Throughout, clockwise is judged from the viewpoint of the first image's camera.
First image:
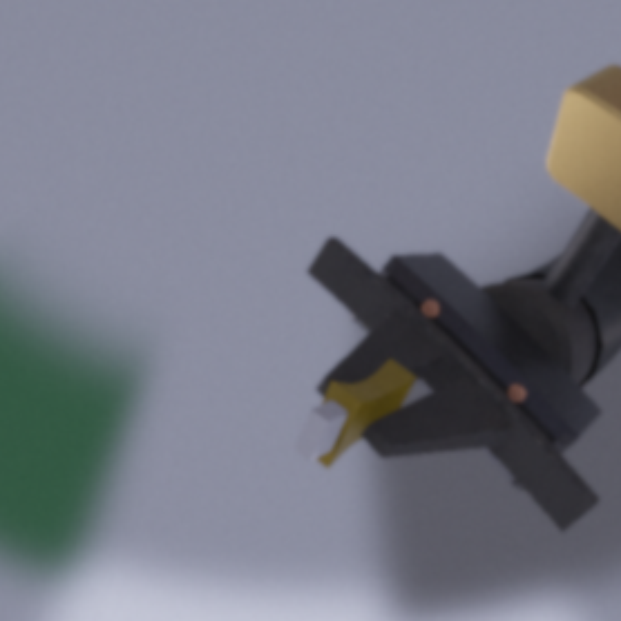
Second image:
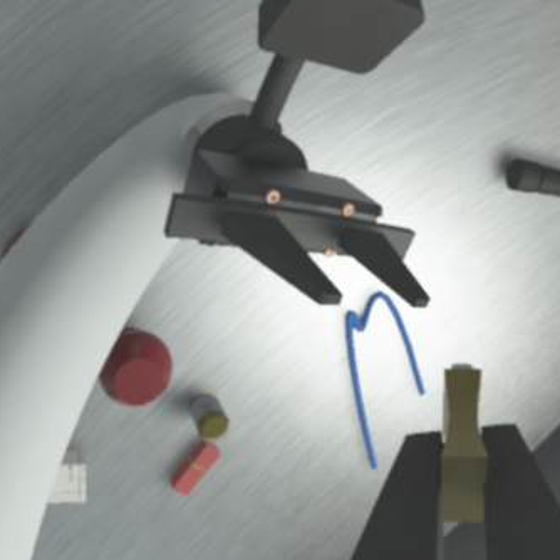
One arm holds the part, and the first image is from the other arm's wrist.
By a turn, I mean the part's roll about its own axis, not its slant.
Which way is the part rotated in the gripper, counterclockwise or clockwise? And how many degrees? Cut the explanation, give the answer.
Counterclockwise, 10 degrees
